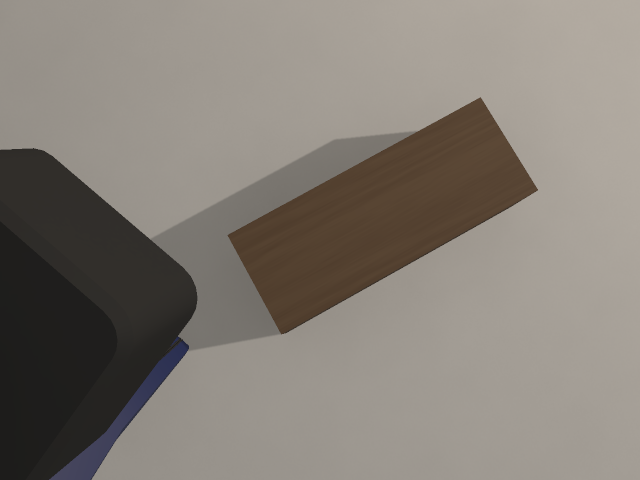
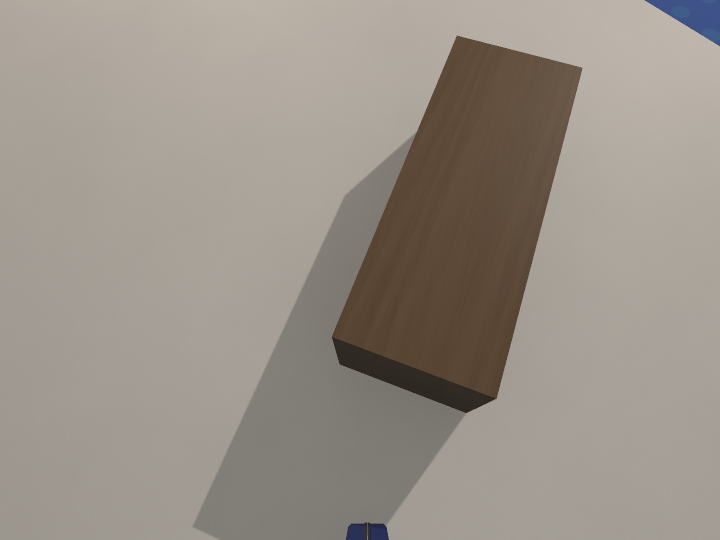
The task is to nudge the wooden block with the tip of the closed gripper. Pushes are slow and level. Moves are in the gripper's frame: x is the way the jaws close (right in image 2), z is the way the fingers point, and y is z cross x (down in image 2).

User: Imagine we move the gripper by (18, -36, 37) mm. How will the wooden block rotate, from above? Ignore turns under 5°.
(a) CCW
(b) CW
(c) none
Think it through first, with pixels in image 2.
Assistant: The push goes from (367, 528) to (427, 331).
In image 2, it goes mostly up.
The center of mass is at (461, 215). Projected to the push's height, it's at (456, 227).
The push's line passes through the center of mass.
Pushing up, through the center of mass, slides it with almost no turn.
Answer: c

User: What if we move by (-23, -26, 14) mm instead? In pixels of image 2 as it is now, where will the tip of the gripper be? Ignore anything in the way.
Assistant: (278, 410)

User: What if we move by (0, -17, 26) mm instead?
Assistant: (366, 407)
